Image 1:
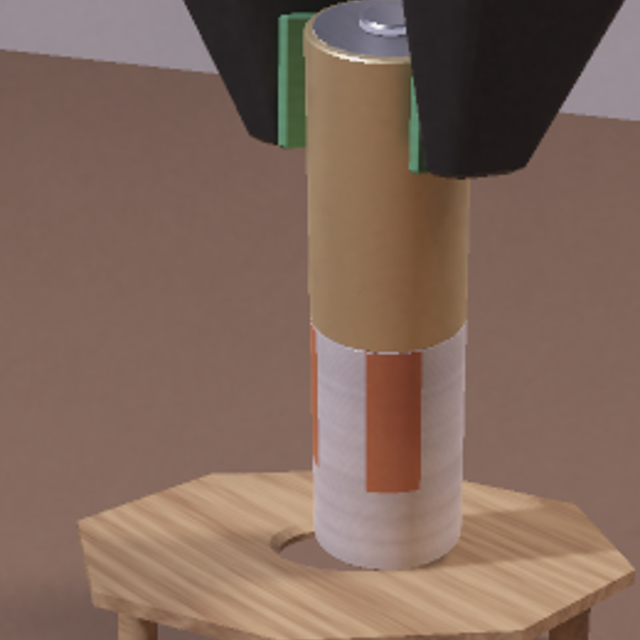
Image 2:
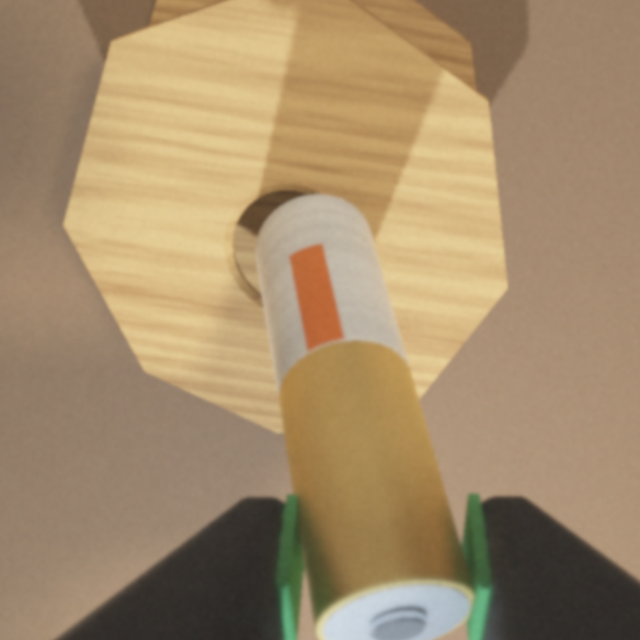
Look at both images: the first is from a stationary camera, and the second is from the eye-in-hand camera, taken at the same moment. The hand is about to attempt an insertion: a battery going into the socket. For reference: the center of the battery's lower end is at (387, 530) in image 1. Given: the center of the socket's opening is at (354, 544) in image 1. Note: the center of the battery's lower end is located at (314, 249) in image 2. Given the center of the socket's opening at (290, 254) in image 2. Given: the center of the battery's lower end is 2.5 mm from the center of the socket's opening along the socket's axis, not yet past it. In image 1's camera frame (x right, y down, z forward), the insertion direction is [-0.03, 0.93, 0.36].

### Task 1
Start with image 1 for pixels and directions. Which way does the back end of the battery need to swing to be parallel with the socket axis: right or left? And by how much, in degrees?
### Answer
1° right
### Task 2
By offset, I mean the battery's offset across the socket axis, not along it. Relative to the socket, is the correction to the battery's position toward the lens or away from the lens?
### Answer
Away from the lens
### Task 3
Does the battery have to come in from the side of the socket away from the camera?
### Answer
No
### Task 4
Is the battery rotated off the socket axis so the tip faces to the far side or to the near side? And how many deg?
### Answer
16° to the far side
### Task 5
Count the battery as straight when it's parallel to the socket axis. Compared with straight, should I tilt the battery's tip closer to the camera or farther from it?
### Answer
Closer to the camera.
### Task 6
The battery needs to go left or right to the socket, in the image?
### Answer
Left
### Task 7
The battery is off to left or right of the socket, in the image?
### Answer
Right
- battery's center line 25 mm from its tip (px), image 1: (388, 354)
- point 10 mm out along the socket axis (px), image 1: (355, 467)
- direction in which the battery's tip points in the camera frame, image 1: [-0.02, 0.80, 0.61]
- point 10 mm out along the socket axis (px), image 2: (284, 284)
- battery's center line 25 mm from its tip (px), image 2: (339, 363)
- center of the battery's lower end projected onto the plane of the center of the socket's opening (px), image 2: (315, 241)
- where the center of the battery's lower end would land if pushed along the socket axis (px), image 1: (387, 549)
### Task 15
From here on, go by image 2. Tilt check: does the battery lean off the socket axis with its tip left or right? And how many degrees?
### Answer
14° left
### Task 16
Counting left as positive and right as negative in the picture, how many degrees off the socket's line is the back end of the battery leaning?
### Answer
-14°
